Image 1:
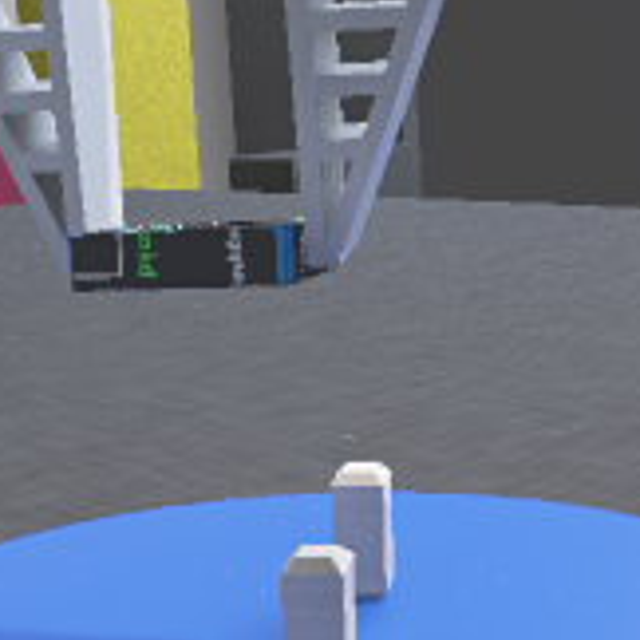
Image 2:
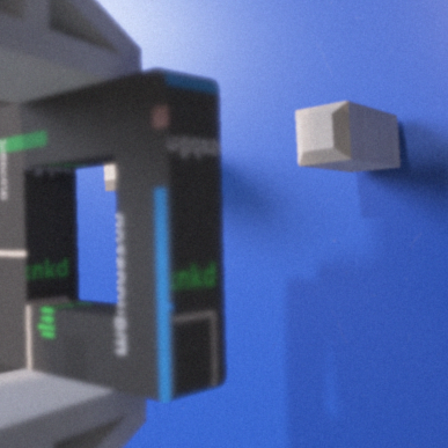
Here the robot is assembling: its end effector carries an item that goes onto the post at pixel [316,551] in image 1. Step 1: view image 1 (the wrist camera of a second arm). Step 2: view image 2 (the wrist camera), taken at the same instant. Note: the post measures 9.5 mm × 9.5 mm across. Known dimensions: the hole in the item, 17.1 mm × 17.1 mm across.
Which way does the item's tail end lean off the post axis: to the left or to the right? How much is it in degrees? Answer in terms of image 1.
Right, 1 deg
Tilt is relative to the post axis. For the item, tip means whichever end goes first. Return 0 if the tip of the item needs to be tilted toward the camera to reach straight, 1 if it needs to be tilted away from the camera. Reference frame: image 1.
1
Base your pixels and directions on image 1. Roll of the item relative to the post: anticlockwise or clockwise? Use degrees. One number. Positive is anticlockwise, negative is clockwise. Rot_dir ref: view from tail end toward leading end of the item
-2
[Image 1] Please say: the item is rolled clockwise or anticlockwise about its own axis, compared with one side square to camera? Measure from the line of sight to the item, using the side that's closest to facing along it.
Clockwise
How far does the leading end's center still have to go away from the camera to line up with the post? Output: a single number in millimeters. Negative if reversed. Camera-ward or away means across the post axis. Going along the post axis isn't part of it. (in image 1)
-9.2
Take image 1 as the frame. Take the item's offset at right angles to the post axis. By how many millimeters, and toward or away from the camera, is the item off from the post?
9.2 mm away from the camera.
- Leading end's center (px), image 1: x=209, y=279
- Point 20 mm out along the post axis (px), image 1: x=311, y=422
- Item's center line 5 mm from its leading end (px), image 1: x=207, y=246
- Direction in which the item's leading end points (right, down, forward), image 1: [0.06, 1.00, 0.07]
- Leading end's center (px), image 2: x=121, y=233
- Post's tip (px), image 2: x=316, y=133
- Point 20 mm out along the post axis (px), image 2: x=249, y=119
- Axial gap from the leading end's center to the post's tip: 40.6 mm
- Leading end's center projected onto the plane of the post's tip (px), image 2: x=289, y=230
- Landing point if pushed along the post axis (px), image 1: x=225, y=537
